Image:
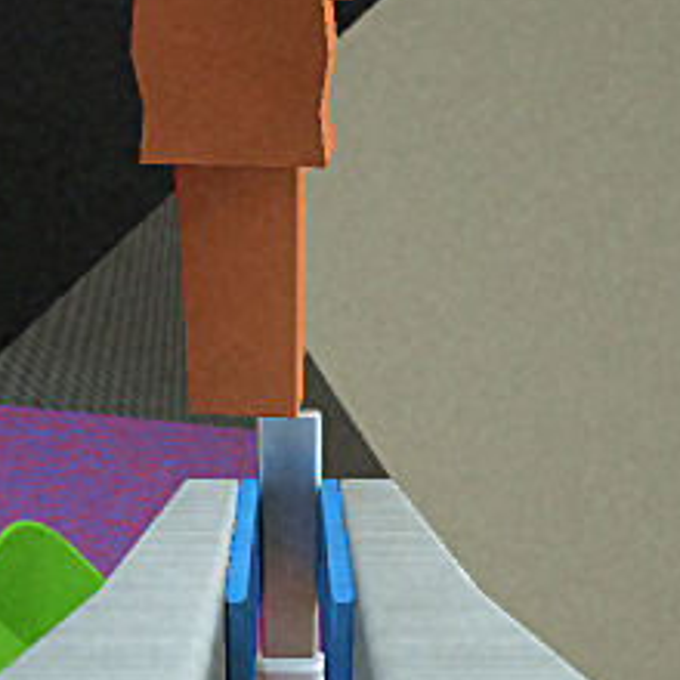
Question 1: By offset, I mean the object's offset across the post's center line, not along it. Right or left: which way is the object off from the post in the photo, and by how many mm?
Left, 4.1 mm

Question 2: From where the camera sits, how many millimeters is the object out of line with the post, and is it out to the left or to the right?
4.1 mm, to the left

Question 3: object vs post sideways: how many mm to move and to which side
4.1 mm, right

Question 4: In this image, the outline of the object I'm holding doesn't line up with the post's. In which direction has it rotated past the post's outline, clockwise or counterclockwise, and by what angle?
Clockwise, 6°.

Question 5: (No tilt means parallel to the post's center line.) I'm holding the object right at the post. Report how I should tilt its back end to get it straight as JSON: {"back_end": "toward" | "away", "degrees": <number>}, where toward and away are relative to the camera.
{"back_end": "away", "degrees": 3}

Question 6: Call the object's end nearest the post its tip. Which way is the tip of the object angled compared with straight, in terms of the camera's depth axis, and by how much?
Away from the camera, 3°

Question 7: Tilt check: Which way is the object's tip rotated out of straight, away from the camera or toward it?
The tip is rotated 3° away from the camera.
